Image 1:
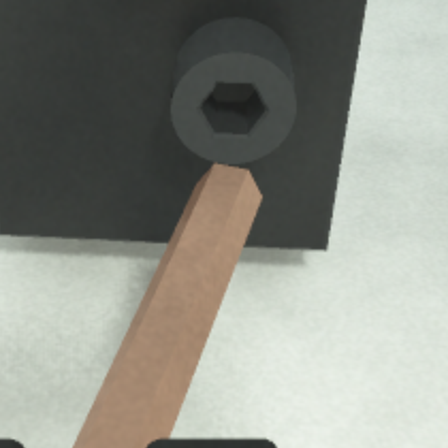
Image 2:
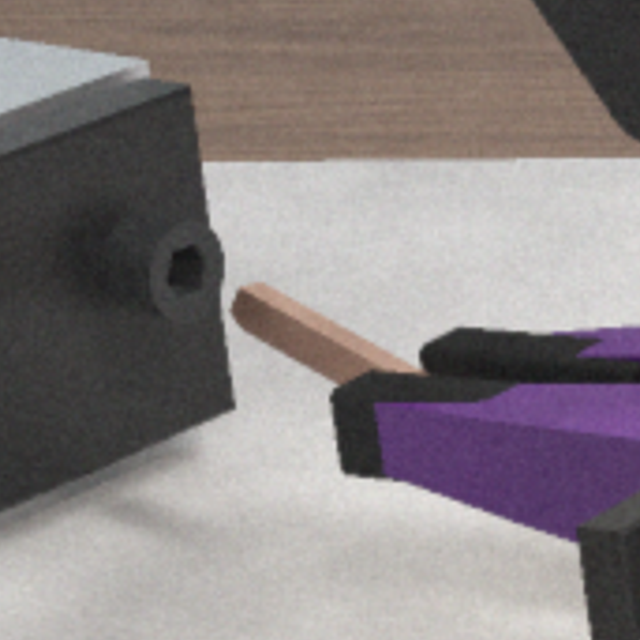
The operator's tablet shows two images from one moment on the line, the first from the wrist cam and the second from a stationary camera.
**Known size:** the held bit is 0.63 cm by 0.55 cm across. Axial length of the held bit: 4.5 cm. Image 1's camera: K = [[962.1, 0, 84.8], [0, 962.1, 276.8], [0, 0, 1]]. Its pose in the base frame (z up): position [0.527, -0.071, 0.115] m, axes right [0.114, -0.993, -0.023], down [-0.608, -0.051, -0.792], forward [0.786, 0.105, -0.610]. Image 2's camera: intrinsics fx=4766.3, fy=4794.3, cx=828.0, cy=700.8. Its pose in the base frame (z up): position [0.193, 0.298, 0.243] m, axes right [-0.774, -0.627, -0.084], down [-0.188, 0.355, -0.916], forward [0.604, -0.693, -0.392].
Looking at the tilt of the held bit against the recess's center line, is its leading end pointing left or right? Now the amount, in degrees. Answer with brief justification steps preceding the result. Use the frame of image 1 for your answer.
Leading end at (230, 187)
30 mm back along its center line: (128, 426)
If it were straight, that would be at (232, 418)
The difference has a component of 105.8 px left
At about 14.07 px/mm, that's 105.8 / 14.07 = 7.5 mm
Its back end leans asin(7.5 / 30) = 14° that way, so its leading end points right
Answer: Right, 14°
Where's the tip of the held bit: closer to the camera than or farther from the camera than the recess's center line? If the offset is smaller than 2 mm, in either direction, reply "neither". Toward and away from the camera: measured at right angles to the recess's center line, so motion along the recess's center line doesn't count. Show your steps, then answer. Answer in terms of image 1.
Image 1: leading end at (230, 187), recess at (233, 110)
Image 2: leading end at (249, 304), recess at (187, 272)
Let g be the gap along the axis, d the offset away from image 1's camera, and s the offset to the right in image 1
s ≈ -0.4 mm
In image 1 it looks 7.2 mm out along the axis: 0.47 g + 0.89 d = 7.2
In image 2 it looks 8.0 mm out along the axis: 0.7 g + 0.35 d + 0.62 s = 8.0
Solving: g = 10.5 mm, d = 2.5 mm
Answer: Farther
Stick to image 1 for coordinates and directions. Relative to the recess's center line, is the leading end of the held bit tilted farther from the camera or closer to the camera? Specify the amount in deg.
Closer, 4°
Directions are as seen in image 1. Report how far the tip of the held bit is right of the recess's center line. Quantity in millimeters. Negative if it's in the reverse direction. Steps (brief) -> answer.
Leading end at (230, 187), recess at (233, 110)
Gap along the axis ≈ 10.5 mm
Pushed straight in, it lands at (229, 133)
Its miss has a component of 3.5 px left
Scale that way ≈ 9.93 px/mm
Offset = 3.5 / 9.93 = 0.4 mm
Answer: -0.4
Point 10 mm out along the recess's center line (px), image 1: (233, 161)
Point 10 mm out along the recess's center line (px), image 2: (245, 283)
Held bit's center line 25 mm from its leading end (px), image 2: (359, 366)
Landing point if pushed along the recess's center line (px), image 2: (189, 292)
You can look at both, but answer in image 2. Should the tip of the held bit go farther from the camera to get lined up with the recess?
No
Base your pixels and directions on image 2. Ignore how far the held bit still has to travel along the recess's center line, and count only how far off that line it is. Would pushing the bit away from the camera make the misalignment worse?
Yes
